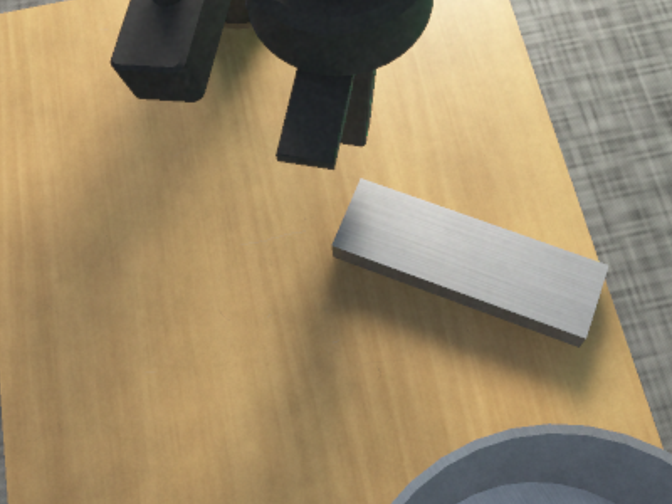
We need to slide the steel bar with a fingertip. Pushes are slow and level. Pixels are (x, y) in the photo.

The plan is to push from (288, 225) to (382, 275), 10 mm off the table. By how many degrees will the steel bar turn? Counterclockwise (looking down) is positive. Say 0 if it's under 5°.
13
